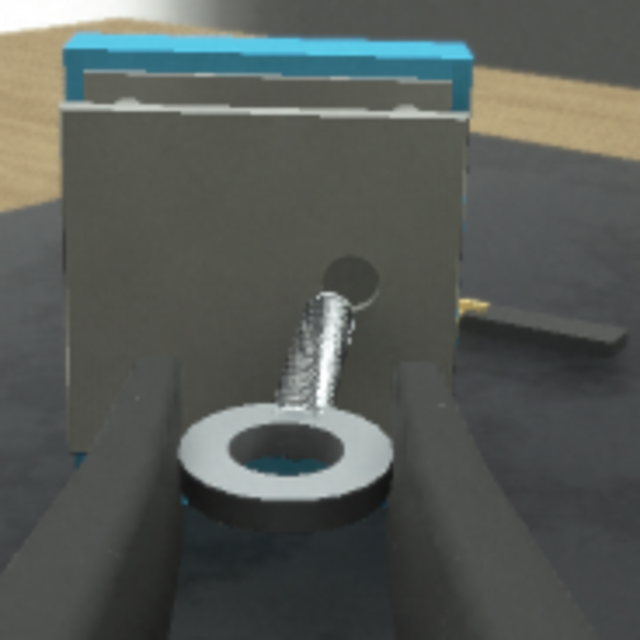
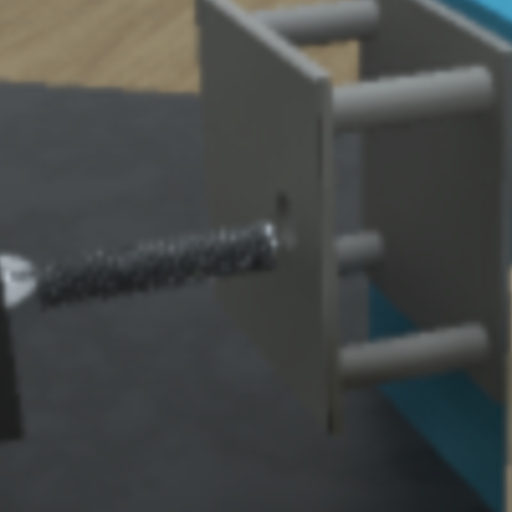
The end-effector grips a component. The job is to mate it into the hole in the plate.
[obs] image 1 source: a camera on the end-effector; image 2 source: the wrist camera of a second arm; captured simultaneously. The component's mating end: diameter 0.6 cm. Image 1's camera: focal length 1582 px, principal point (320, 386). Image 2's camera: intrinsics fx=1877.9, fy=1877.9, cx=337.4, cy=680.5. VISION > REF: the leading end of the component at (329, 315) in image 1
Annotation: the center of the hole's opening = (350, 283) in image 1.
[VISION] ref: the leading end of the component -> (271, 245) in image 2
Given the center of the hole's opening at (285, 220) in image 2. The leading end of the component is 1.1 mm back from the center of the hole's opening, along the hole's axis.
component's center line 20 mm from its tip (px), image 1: (308, 387)
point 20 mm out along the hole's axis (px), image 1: (356, 340)
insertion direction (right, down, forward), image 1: [-0.01, -0.35, 0.94]
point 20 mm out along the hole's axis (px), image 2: (117, 247)
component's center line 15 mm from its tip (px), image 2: (146, 268)
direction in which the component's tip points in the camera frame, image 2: [0.97, -0.21, 0.14]
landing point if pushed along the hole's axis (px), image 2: (280, 243)
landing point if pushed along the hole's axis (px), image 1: (328, 312)
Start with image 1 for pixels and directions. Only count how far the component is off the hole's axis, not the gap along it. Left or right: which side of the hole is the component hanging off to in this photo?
left
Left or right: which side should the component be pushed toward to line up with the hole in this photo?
right
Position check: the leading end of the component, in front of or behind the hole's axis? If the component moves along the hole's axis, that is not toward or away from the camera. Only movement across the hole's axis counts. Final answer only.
behind
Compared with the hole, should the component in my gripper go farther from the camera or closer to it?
It should go closer to the camera.
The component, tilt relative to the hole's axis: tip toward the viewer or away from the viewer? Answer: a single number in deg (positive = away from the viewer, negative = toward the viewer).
-3
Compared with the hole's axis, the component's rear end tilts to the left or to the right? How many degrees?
7° left
